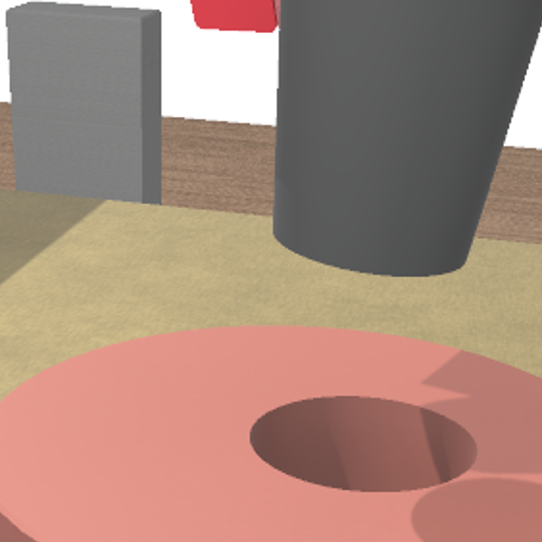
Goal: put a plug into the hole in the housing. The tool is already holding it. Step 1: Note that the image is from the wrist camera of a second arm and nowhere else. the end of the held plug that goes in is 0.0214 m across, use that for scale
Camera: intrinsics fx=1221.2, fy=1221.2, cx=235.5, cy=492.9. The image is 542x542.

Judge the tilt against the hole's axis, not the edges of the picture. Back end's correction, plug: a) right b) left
b
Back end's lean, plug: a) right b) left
a
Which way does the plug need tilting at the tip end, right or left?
Right
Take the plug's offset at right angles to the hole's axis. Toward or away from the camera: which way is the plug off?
Toward the camera
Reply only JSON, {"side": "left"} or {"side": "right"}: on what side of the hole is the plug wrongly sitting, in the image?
{"side": "left"}
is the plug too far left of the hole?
yes
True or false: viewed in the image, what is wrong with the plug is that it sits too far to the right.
False
